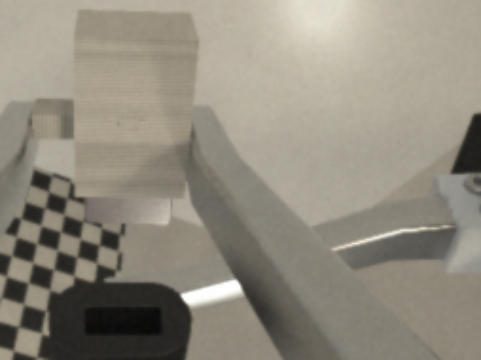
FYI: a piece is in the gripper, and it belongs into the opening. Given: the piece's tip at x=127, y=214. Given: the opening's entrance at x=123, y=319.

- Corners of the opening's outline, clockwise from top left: x=85, y=306, x=160, y=306, x=162, y=333, x=84, y=333
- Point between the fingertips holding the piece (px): x=110, y=127
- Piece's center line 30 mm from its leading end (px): x=134, y=53
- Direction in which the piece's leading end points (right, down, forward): [-0.04, 0.88, 0.47]
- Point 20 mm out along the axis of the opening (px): x=127, y=256
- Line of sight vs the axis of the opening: 32°

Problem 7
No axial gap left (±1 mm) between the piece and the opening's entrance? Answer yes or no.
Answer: No
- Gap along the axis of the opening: 0.0283 m
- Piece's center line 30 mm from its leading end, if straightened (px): x=135, y=73
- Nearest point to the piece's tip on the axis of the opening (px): x=129, y=226
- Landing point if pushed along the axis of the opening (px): x=122, y=307

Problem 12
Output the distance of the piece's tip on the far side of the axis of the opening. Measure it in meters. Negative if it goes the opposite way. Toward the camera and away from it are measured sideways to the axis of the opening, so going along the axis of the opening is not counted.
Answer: 0.0027

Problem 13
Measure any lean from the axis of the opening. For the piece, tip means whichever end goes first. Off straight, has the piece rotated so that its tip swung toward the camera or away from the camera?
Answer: Toward the camera

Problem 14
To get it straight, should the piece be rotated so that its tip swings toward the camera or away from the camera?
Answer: Away from the camera
